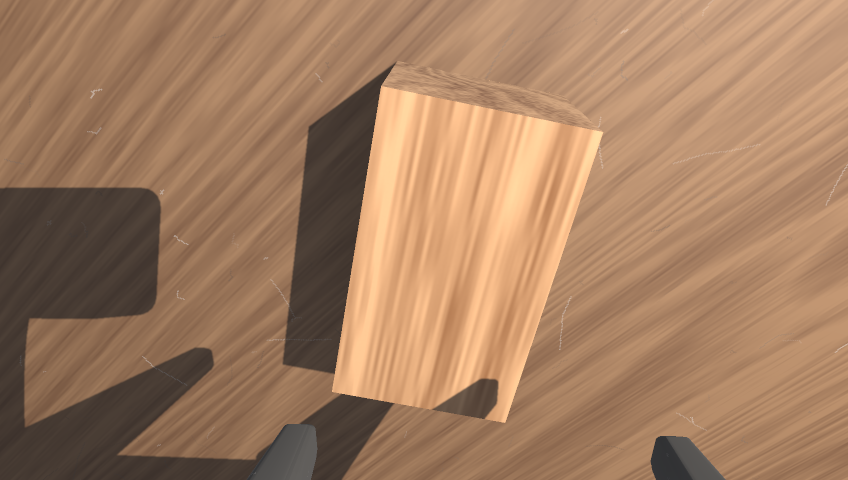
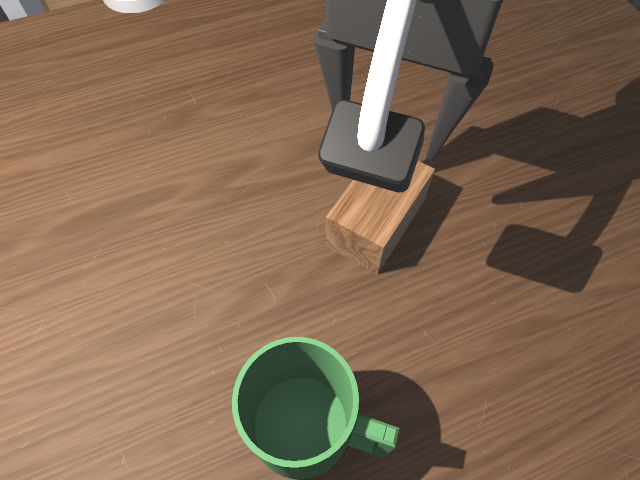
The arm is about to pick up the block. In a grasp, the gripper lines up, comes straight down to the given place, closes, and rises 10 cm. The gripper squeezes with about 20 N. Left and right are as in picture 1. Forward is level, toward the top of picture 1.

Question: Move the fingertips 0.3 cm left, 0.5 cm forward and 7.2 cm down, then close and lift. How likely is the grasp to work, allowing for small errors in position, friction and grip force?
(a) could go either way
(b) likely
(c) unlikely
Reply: a

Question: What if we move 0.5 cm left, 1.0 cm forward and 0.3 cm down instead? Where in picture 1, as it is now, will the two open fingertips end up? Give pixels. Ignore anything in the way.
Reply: (292, 387) and (633, 398)

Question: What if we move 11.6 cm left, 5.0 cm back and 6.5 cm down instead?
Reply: (43, 401) and (232, 407)

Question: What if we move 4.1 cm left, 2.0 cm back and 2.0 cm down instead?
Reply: (180, 435) and (448, 444)
